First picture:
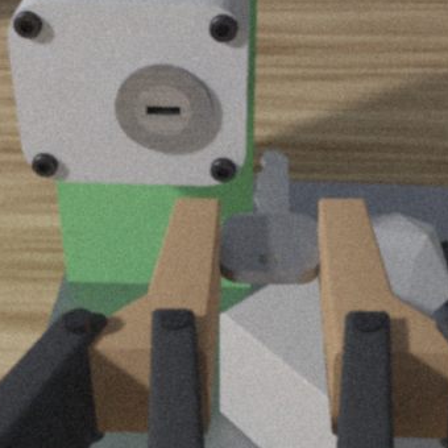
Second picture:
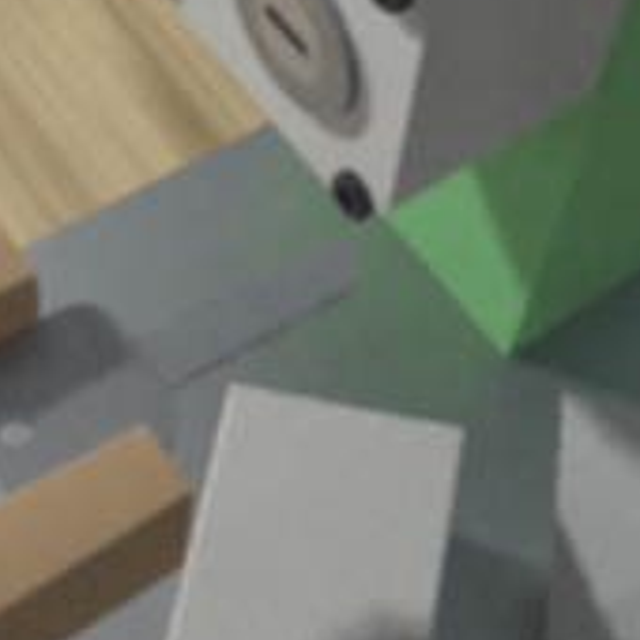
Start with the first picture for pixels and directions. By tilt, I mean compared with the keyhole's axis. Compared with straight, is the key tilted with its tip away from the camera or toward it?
It's tilted with its tip away from the camera.

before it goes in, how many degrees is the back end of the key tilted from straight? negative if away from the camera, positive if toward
+2°

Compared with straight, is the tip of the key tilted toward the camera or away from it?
The tip is tilted 2° away from the camera.

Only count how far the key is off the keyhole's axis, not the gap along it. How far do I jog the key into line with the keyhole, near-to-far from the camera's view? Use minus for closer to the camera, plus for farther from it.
-3.2 mm

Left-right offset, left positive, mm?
-26.4 mm

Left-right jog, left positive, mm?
26.4 mm
